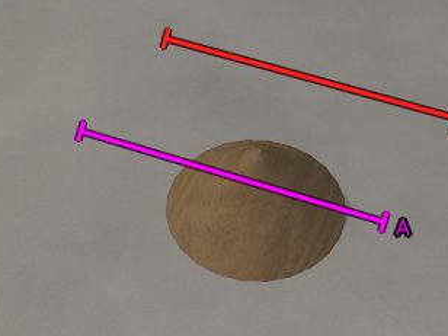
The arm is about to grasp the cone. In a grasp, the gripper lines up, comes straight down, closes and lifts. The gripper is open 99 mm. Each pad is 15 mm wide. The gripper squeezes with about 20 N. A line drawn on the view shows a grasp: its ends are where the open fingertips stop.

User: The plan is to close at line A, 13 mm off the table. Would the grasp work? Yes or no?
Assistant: No
